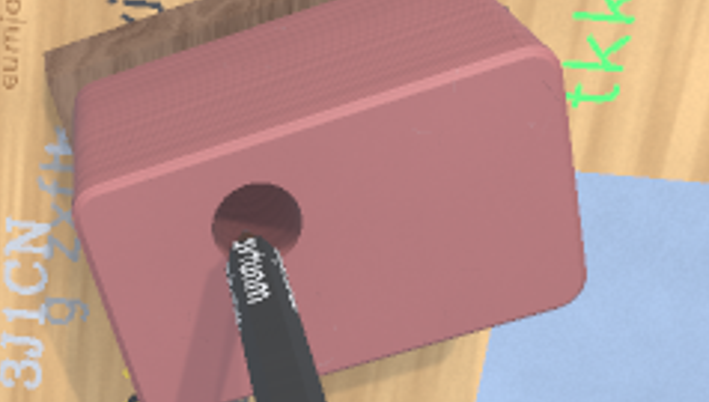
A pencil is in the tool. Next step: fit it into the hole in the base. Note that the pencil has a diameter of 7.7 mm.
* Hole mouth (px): (257, 225)
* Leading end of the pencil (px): (244, 232)
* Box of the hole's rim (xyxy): [212, 182, 302, 267]
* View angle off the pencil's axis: 25 deg
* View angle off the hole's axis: 25 deg
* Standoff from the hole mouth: 3 mm
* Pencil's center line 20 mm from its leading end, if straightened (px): (261, 296)
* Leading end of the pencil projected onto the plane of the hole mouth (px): (242, 225)
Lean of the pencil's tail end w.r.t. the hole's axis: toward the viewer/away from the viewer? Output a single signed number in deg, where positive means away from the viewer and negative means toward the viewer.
0
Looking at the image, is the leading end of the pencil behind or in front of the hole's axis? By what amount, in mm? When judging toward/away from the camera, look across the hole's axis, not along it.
In front, 1 mm
